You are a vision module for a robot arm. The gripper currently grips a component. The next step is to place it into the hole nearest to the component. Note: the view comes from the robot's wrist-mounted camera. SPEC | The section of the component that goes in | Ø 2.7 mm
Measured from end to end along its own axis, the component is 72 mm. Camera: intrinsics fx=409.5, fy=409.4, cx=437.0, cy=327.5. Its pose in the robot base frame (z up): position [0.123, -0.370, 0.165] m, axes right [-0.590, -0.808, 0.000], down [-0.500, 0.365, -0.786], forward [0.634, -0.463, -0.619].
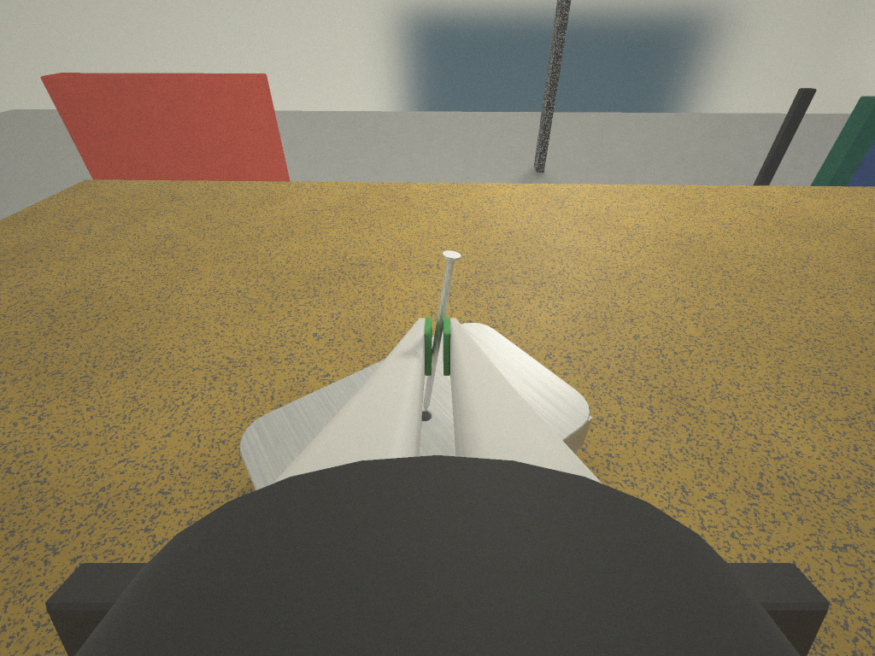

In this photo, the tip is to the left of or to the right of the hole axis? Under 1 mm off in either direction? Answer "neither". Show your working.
Tip at (425,411), hole at (424,415)
Gap along the axis ≈ 1.4 mm
Pushed straight in, it lands at (425,413)
Its miss has a component of 0.3 px right
Scale that way ≈ 2.36 px/mm
Offset = 0.3 / 2.36 = 0.1 mm
Final answer: neither
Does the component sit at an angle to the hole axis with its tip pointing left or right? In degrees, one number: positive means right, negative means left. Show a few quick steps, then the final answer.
Tip at (425,411)
50 mm back along its center line: (442,310)
If it were straight, that would be at (422,316)
The difference has a component of 20.2 px right
At about 2.84 px/mm, that's 20.2 / 2.84 = 7.1 mm
Its top leans asin(7.1 / 50) = 8° that way, so its tip points left
Final answer: -8
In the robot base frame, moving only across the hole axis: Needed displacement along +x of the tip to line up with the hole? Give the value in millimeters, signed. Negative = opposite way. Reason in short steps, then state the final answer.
Move right ≈ -0.1 mm, along [-0.55, -0.83, 0.00]
Move to the far side ≈ -1.1 mm, along [0.83, -0.55, 0.00]
x: -0.1 × -0.55 + -1.1 × 0.83 = -0.9 mm
Final answer: -0.9
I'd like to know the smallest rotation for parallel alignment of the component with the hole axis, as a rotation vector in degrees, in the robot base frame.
[-9, 1, 0]
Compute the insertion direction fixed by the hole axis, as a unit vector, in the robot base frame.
[0.00, 0.00, -1.00]
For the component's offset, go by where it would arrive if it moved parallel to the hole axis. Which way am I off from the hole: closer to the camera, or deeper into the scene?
Deeper into the scene.
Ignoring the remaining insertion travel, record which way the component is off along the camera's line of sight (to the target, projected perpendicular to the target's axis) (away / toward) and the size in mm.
Away, 1.1 mm
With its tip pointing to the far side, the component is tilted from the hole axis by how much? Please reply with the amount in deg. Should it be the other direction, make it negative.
-5
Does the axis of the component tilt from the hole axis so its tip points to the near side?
Yes
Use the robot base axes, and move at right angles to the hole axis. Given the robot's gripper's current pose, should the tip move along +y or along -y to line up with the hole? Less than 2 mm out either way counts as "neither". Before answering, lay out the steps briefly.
Move right ≈ -0.1 mm, along [-0.55, -0.83, 0.00]
Move to the far side ≈ -1.1 mm, along [0.83, -0.55, 0.00]
y: -0.1 × -0.83 + -1.1 × -0.55 = 0.7 mm
Final answer: neither
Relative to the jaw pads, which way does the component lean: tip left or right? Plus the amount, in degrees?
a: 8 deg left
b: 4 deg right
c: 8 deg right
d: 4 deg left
a
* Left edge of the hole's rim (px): (418,415)
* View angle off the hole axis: 40 deg
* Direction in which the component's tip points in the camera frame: [-0.14, 0.83, 0.54]
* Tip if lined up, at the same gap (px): (424,413)
